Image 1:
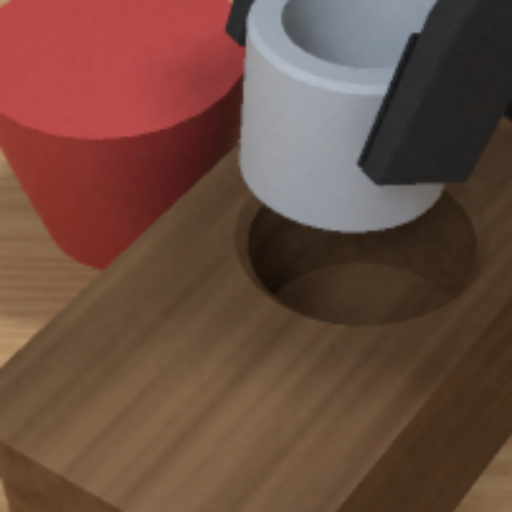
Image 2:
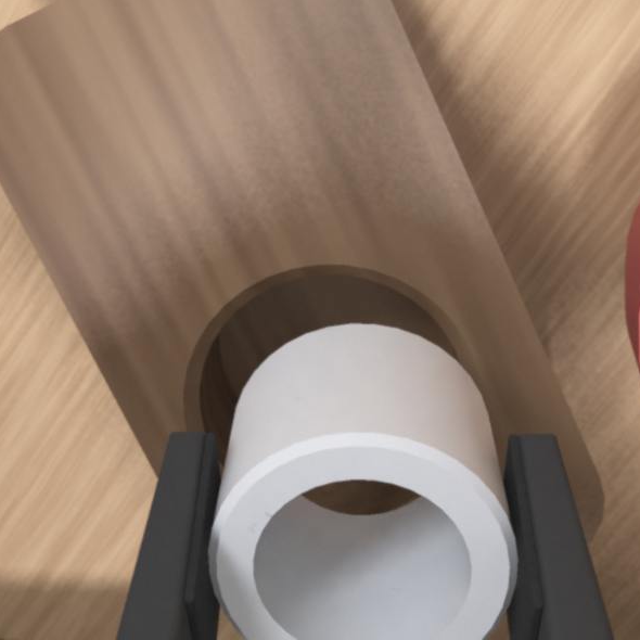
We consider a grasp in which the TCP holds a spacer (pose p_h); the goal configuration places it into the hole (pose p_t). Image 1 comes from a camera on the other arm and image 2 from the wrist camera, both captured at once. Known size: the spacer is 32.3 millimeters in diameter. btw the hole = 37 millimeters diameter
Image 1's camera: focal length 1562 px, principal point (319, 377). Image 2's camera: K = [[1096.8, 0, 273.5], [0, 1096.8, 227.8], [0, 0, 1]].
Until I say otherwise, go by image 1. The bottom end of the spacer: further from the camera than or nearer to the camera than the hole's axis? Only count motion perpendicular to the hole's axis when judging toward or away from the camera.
Further

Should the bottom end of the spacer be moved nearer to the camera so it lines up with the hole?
Yes

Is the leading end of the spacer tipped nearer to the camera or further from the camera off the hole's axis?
Nearer

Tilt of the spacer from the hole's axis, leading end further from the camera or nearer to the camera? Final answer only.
Nearer

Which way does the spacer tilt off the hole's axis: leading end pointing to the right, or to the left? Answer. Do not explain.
Left

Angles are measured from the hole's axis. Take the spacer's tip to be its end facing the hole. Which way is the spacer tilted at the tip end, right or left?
Left

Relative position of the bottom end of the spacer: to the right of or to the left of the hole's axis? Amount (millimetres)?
3.1 mm left

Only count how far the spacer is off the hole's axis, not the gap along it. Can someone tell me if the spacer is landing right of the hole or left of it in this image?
It's landing left of it.
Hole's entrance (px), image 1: (362, 232)
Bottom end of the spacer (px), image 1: (343, 164)
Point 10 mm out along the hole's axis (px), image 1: (362, 186)
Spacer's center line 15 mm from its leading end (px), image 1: (352, 84)
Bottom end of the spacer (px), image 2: (360, 439)
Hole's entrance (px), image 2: (331, 407)
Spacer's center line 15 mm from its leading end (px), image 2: (361, 510)
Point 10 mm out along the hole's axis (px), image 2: (329, 439)
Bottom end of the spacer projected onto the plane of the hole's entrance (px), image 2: (360, 400)
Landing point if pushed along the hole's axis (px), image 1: (343, 221)
